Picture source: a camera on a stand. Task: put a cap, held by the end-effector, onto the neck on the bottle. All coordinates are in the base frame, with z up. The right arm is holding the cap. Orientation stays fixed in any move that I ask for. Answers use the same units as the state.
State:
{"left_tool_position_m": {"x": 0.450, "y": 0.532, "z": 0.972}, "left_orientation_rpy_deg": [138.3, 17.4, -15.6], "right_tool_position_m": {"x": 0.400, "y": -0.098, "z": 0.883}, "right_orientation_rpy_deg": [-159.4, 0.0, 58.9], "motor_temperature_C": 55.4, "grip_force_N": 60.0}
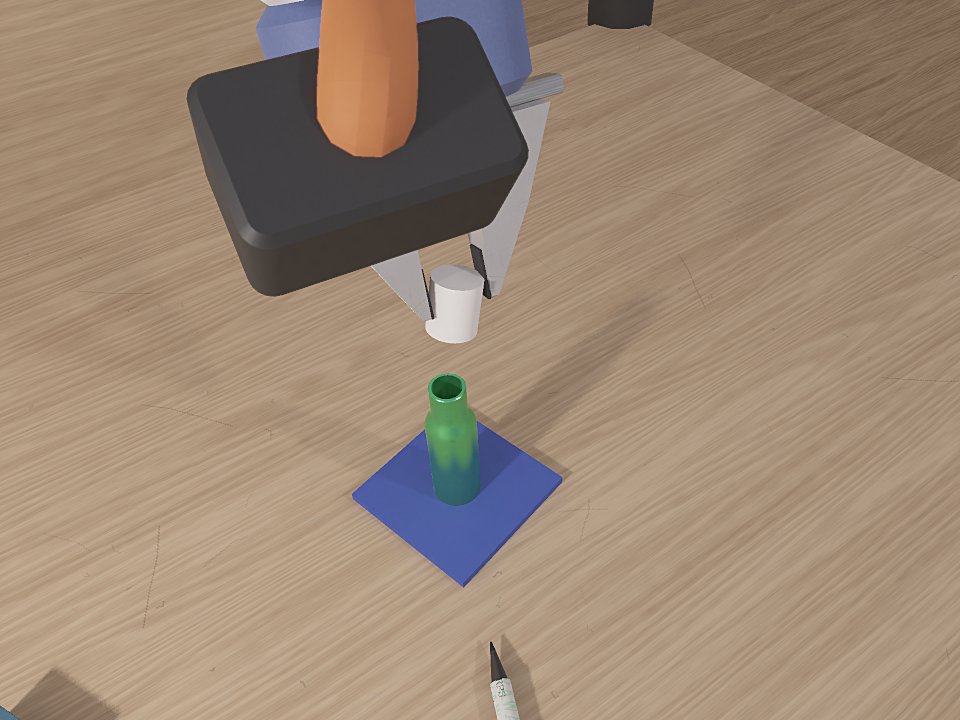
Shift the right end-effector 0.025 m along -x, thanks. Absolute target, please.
{"x": 0.375, "y": -0.098, "z": 0.883}
